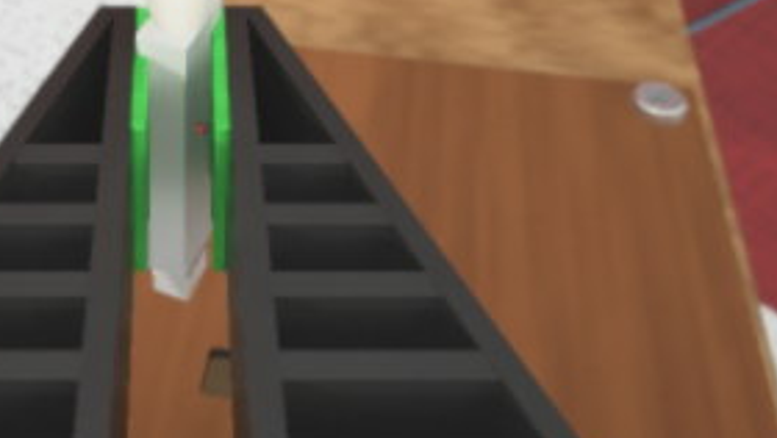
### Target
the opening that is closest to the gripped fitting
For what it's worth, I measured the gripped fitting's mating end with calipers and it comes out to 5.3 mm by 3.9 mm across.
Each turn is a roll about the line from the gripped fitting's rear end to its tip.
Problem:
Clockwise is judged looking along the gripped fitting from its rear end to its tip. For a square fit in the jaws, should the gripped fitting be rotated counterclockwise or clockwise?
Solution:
counterclockwise
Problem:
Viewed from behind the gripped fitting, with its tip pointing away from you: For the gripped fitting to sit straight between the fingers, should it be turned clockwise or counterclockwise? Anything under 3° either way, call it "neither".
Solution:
counterclockwise
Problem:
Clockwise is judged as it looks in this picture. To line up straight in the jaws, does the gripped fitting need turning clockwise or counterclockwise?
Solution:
counterclockwise
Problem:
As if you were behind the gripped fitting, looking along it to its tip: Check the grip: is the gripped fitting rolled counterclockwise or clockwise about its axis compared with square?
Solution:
clockwise
